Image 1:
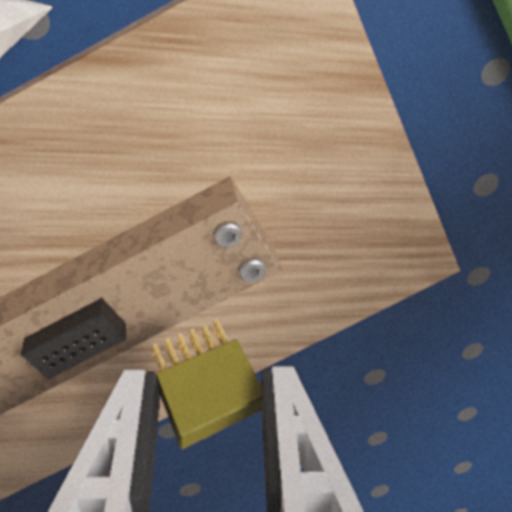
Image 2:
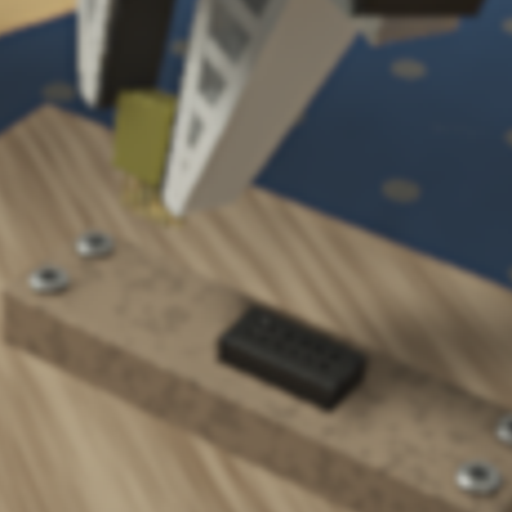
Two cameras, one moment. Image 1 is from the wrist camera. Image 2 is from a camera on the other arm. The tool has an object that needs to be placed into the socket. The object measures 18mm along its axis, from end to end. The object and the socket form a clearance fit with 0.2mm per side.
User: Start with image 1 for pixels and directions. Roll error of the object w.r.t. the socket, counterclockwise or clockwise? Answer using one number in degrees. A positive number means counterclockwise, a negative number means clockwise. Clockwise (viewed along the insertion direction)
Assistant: -27
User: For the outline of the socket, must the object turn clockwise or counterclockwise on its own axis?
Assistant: Counterclockwise
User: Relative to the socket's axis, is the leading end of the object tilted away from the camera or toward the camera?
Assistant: Toward
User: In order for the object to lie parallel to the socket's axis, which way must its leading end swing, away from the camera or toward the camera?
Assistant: Away
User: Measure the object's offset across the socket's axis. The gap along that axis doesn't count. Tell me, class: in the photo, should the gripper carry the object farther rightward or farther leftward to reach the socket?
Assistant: It should carry it farther leftward.
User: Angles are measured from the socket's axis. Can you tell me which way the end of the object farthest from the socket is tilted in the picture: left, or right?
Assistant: Right
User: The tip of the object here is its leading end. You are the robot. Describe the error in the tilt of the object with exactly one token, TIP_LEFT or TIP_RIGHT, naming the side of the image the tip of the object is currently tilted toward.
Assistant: TIP_LEFT
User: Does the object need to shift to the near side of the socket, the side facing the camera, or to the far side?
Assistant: far
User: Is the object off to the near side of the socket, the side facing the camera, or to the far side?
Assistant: near
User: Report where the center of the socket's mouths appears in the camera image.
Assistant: x=74, y=348
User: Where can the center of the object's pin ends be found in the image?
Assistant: x=185, y=336
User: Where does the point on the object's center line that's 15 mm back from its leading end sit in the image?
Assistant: x=217, y=408
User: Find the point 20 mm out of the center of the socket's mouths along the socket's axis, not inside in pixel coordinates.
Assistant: x=65, y=435
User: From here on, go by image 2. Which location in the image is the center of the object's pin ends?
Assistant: x=151, y=217
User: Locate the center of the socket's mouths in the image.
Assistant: x=292, y=343
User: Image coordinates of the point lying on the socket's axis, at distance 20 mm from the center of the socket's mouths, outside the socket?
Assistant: x=304, y=229
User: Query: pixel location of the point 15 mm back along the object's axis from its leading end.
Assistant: x=161, y=117
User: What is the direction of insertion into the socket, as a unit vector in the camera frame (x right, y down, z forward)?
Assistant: [-0.01, 0.79, 0.62]
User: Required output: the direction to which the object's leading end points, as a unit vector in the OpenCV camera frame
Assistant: [-0.10, 0.95, 0.29]
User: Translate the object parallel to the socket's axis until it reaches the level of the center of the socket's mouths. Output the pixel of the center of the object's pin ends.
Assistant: x=148, y=277
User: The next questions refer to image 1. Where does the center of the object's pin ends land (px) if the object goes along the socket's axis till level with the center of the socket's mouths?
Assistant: x=180, y=295
